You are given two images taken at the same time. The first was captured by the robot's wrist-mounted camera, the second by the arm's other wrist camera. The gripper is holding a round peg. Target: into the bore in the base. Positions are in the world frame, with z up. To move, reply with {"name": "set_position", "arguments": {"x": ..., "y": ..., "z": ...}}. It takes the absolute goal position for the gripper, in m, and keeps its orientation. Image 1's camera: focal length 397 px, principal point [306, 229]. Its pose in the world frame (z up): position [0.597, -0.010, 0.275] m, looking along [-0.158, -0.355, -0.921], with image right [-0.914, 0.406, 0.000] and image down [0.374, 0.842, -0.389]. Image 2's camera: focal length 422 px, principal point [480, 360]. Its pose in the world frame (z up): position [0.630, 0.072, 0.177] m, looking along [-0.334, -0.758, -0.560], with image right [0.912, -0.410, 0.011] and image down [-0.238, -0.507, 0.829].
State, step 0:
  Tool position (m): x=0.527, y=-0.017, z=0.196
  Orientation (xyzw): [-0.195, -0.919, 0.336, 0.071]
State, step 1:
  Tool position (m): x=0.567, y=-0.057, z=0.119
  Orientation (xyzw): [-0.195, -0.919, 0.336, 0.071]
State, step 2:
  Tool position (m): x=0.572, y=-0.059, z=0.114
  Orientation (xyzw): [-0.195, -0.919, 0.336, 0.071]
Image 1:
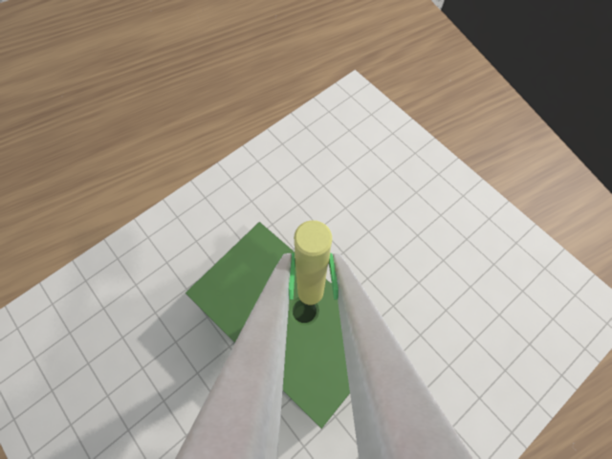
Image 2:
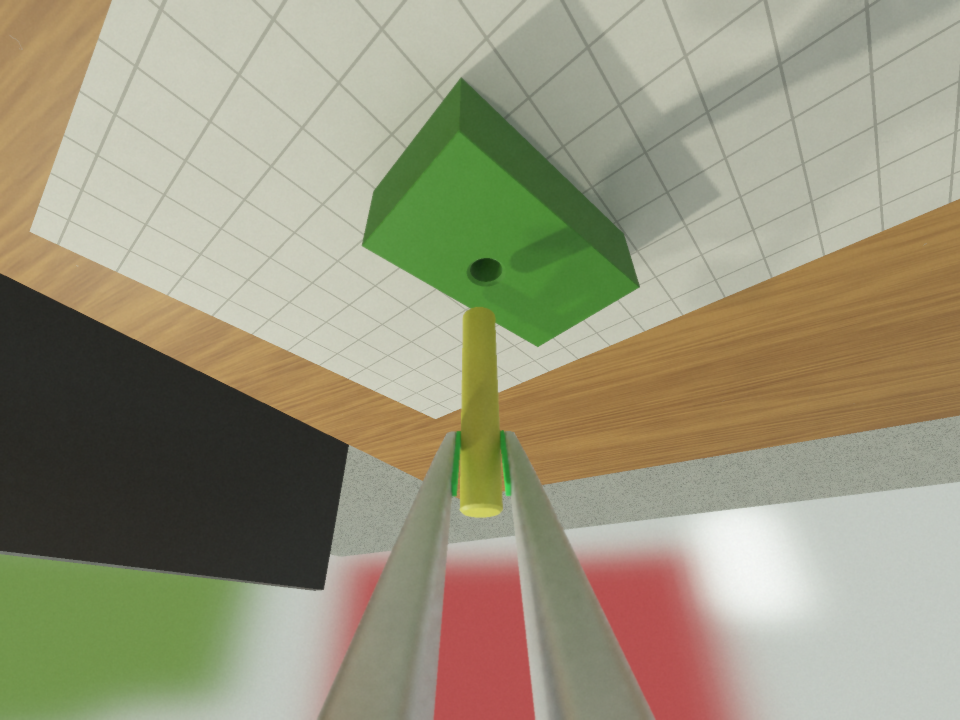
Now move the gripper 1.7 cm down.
{"name": "set_position", "arguments": {"x": 0.572, "y": -0.059, "z": 0.097}}
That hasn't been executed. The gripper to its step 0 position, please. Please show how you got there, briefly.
Now at x=0.572, y=-0.059, z=0.114
Move by x=-0.045, y=0.042, z=0.082
x: 0.572 - 0.045 = 0.527
y: -0.059 + 0.042 = -0.017
z: 0.114 + 0.082 = 0.196
Answer: {"name": "set_position", "arguments": {"x": 0.527, "y": -0.017, "z": 0.196}}
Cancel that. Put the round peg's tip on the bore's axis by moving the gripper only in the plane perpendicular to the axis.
{"name": "set_position", "arguments": {"x": 0.578, "y": -0.055, "z": 0.114}}
